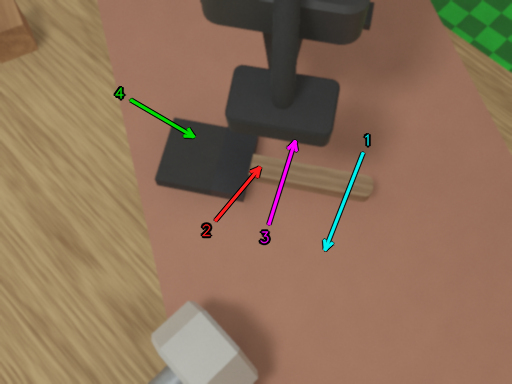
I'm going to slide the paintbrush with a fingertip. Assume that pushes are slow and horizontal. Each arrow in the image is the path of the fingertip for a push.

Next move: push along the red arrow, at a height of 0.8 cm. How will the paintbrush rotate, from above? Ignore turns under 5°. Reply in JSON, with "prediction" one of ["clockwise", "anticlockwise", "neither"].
{"prediction": "anticlockwise"}
